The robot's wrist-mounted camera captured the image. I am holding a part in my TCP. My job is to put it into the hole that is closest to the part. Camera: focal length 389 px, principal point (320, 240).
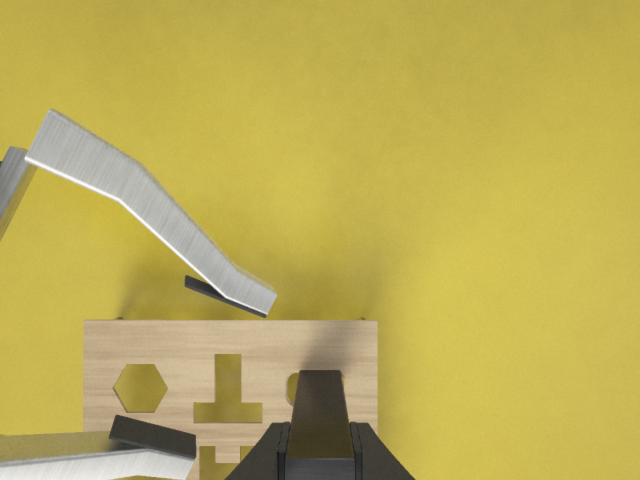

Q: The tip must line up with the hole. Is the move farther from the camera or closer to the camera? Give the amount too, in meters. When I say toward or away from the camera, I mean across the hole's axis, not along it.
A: 0.0052 m farther

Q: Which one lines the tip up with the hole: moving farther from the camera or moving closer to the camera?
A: Farther

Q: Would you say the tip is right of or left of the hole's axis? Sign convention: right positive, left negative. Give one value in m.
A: +0.0018

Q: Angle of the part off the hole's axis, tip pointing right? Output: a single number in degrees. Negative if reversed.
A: 0
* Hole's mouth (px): (315, 389)
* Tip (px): (319, 378)
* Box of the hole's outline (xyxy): [287, 373, 344, 405]
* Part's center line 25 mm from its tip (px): (319, 399)
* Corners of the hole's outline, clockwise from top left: (287, 373), (344, 373), (344, 405), (287, 404)
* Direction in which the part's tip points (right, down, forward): [0.00, 0.00, 1.00]
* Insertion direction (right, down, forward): [0.01, 0.00, 1.00]
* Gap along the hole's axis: 0.0002 m
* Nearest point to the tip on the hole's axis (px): (315, 389)
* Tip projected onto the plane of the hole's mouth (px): (320, 378)
